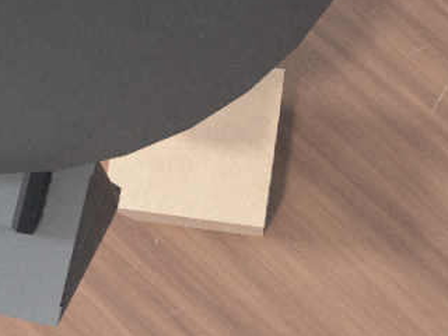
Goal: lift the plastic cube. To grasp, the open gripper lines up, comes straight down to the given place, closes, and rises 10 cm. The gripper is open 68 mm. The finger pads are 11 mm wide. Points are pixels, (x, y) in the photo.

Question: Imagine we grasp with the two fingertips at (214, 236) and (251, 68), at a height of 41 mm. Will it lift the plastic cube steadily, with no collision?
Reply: Yes.
